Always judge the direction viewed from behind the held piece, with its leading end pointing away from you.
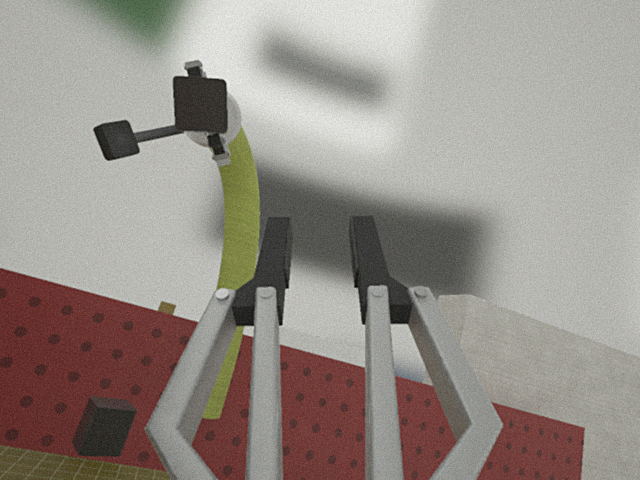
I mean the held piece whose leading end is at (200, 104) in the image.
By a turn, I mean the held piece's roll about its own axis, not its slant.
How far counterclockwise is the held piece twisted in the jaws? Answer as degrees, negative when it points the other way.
15.3

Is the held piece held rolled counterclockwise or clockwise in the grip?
Counterclockwise
